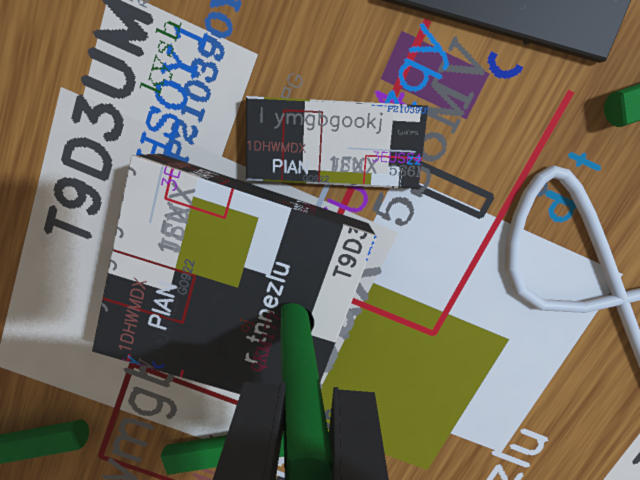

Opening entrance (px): (296, 322)
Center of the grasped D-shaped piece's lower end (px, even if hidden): (291, 318)
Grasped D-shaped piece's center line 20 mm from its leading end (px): (294, 360)
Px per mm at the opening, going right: 3.4
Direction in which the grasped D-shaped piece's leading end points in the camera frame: [-0.11, -0.31, 0.94]
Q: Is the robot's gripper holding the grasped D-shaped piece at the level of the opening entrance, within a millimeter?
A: Yes
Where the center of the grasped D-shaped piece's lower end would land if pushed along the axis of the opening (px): (291, 316)
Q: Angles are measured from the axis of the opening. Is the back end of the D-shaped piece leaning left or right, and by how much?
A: Right, 7°
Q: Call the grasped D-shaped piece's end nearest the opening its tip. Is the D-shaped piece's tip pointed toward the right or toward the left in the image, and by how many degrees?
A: Toward the left, 7°
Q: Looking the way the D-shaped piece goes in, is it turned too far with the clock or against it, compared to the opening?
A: Against it
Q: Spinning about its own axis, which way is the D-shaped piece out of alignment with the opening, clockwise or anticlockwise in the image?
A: It's out anticlockwise.
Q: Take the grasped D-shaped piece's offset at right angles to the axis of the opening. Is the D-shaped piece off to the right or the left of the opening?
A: It's off to the left.
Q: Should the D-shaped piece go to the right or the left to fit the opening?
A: It should go to the right.
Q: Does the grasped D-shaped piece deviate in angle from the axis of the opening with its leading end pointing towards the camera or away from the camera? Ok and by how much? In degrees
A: 2 deg towards
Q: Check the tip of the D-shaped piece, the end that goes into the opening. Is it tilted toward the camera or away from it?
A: Toward the camera
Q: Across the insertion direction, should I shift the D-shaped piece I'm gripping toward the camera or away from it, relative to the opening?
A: I should shift it away from the camera.
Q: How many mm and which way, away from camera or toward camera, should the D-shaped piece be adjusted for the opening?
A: 1.5 mm away from the camera.
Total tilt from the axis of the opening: 8 deg
